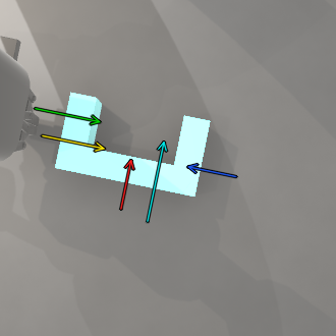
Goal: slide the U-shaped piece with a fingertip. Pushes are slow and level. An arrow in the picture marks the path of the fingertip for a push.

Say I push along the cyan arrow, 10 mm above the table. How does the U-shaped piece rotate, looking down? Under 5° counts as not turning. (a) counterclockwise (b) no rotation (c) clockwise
a
